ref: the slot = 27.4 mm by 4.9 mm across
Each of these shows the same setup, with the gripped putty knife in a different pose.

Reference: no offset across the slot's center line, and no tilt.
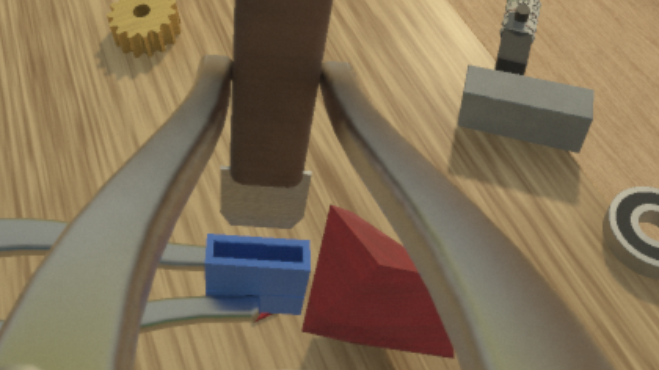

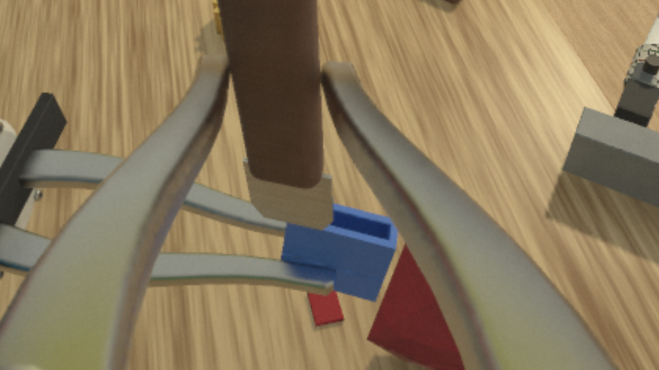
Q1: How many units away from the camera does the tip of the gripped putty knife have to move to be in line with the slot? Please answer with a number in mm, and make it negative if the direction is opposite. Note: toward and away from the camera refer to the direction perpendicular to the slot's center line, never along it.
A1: 7.3

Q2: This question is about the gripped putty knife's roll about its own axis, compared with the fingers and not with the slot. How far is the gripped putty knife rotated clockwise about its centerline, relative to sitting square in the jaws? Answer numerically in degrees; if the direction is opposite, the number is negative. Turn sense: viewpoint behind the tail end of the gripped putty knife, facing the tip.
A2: 13

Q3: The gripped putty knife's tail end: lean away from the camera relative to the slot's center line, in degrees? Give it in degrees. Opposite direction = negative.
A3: -5

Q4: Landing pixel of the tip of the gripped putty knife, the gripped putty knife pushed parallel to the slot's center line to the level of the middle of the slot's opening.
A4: [292, 228]

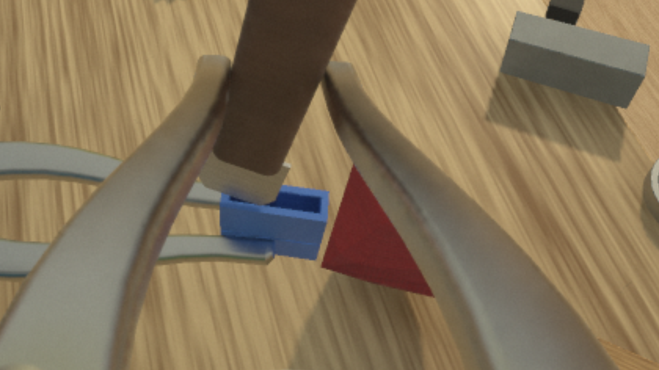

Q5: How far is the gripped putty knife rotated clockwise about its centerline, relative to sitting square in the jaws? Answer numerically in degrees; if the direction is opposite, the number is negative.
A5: 13

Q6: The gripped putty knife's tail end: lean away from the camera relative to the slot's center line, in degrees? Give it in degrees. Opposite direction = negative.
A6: 0

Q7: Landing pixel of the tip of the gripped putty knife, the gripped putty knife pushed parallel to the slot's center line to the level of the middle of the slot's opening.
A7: [232, 198]

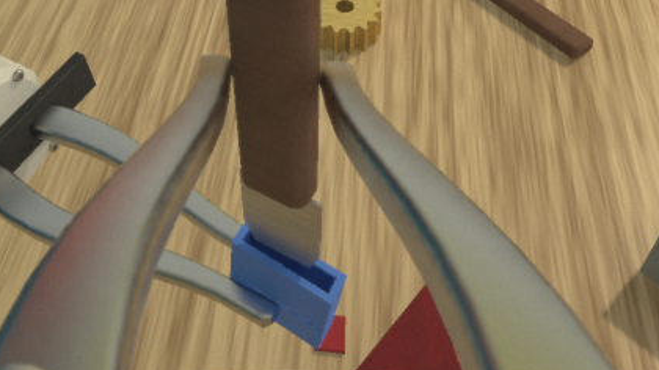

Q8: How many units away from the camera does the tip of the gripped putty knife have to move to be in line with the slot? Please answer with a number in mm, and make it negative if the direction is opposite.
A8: -0.6

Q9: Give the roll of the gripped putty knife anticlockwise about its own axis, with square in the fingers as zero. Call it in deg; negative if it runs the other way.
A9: -29

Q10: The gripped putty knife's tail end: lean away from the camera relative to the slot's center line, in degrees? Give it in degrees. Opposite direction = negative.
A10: 5

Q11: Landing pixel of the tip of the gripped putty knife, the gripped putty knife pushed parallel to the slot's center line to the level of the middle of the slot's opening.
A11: [281, 254]

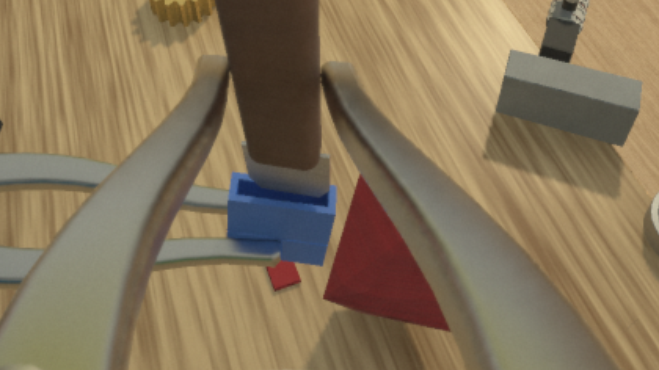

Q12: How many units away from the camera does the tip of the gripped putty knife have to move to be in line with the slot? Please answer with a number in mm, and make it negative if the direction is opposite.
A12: 0.1

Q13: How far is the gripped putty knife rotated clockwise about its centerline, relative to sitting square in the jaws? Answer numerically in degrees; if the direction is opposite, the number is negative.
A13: 8

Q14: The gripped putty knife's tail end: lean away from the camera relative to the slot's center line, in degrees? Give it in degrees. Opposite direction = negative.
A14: -10

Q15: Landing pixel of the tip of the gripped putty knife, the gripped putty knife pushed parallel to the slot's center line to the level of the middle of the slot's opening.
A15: [289, 194]
